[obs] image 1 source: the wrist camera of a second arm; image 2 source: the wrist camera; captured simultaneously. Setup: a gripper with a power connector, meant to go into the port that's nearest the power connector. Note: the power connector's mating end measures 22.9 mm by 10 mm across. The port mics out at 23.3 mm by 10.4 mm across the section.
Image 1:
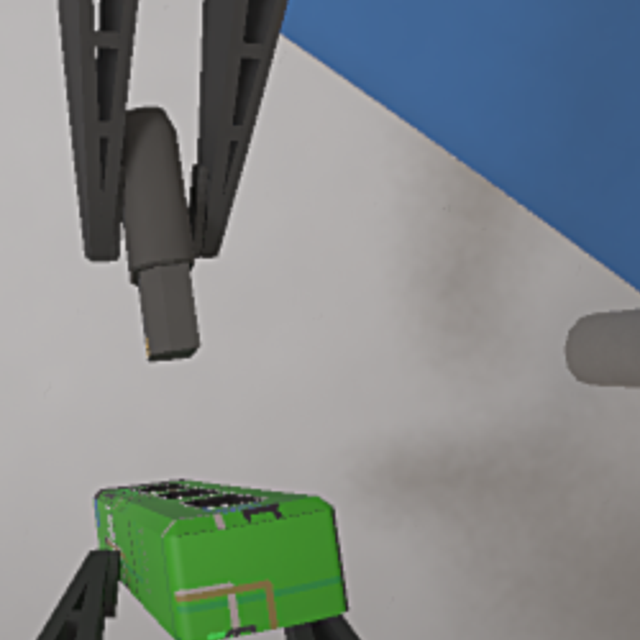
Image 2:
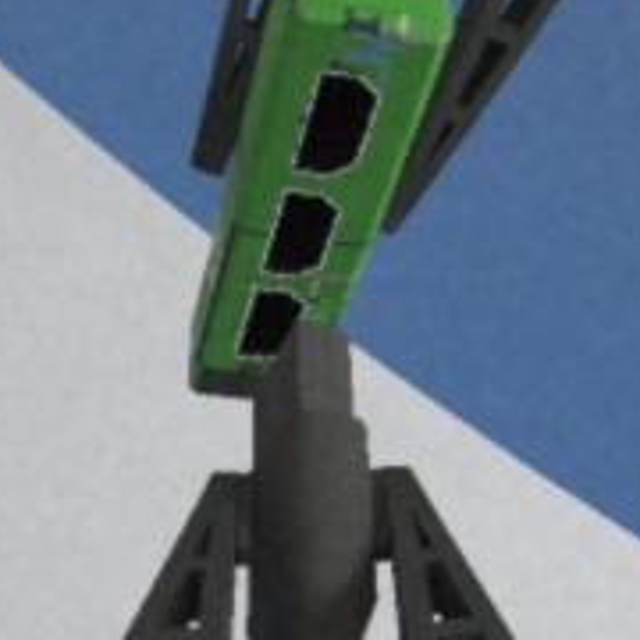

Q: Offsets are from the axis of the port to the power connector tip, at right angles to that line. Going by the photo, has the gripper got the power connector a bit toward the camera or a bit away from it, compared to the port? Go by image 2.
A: A bit toward the camera, 2.1 mm.
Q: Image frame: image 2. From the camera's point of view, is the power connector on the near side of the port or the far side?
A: The near side.
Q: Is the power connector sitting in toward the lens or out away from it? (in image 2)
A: in
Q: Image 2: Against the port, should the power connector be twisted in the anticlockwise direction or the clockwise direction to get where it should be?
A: anticlockwise
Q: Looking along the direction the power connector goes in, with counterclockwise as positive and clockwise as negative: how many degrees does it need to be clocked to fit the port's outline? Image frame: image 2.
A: 7.3°
